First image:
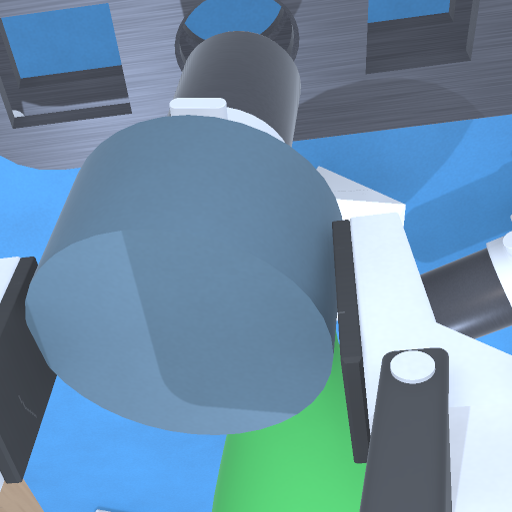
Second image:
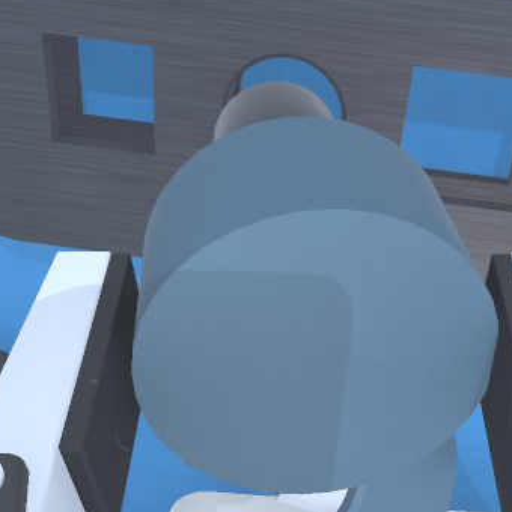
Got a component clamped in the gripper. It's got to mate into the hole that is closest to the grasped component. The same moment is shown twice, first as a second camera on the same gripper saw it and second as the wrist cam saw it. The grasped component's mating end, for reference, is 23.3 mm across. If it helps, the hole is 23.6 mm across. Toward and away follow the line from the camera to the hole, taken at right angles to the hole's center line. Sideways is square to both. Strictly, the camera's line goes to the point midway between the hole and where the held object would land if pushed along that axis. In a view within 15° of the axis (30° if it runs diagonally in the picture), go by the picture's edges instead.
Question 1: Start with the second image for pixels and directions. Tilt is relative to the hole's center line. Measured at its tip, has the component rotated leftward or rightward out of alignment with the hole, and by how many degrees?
Leftward, 13°
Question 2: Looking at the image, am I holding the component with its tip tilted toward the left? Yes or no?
Yes
